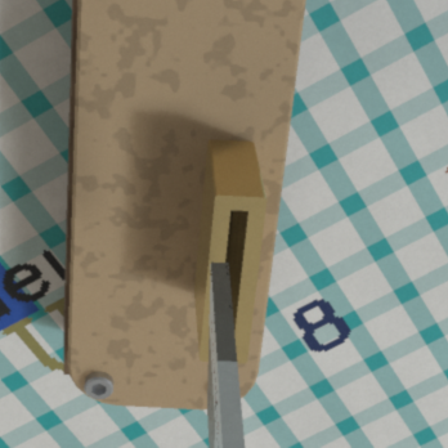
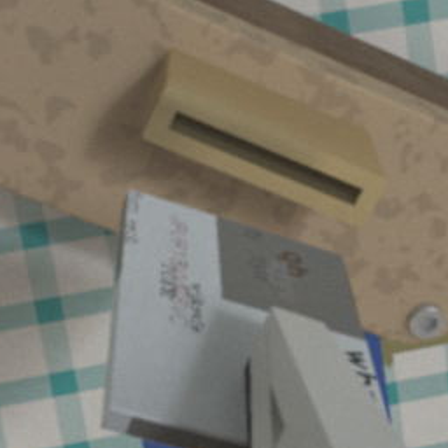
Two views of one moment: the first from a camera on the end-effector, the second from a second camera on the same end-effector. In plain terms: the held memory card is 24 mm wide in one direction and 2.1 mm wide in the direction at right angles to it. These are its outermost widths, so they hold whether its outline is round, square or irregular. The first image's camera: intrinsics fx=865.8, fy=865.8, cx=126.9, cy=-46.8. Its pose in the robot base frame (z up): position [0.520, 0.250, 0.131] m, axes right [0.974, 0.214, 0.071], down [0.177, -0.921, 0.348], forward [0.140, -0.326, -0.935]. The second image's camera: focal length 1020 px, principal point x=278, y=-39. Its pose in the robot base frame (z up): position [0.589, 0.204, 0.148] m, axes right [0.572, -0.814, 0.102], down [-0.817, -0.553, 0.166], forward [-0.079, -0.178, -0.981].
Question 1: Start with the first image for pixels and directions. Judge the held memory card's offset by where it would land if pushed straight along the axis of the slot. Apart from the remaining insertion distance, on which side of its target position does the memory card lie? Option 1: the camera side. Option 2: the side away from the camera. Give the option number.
1
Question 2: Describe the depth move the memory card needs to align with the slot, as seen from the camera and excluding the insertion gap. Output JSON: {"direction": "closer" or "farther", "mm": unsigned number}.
{"direction": "farther", "mm": 3.6}
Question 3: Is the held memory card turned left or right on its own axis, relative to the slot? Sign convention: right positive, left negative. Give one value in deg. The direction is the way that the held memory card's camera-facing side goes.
-4
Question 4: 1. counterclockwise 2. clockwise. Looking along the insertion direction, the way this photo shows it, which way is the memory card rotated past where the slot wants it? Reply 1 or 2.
1
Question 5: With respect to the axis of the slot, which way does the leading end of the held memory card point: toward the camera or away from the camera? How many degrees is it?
Toward, 3°
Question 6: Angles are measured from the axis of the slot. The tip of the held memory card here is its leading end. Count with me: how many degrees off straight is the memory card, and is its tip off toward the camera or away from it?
3 degrees, toward the camera.
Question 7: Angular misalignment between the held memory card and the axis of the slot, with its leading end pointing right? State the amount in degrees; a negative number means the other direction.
2
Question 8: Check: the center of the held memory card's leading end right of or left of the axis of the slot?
Left
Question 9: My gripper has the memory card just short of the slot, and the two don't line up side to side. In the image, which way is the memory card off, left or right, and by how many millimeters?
Left, 2.8 mm
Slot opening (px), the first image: x=231, y=282
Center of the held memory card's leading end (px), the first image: x=217, y=336
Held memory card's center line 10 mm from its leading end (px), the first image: x=221, y=405
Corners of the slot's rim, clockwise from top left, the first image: x=230, y=210, x=248, y=211, x=232, y=350, x=216, y=349
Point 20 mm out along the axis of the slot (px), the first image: x=247, y=400
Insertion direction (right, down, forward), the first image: [0.02, -0.34, 0.94]
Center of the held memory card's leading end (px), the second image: x=233, y=230
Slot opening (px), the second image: x=266, y=159
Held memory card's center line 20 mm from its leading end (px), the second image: x=246, y=354
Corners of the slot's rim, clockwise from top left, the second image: x=176, y=110, x=363, y=189, x=354, y=206, x=167, y=128
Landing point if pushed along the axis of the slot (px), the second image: x=231, y=173
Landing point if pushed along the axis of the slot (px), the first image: x=209, y=264
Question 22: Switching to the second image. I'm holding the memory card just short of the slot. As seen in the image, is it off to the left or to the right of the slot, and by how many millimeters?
To the left, 4.3 mm
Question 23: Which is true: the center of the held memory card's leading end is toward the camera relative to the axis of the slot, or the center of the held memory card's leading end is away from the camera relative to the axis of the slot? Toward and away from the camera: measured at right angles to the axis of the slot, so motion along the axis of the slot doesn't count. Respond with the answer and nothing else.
Away
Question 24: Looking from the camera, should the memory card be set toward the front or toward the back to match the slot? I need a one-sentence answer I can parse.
It should be set toward the front.
